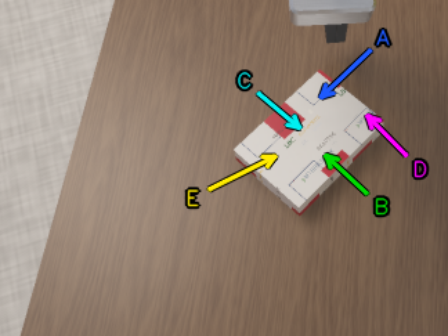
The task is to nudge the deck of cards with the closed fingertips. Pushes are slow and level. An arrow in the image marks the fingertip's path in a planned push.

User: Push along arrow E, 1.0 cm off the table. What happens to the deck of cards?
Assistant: It slides along with almost no turn.

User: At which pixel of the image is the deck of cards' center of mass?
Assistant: (310, 140)

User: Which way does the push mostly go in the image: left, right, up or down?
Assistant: right

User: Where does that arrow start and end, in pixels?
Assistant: From (209, 189) to (274, 156)
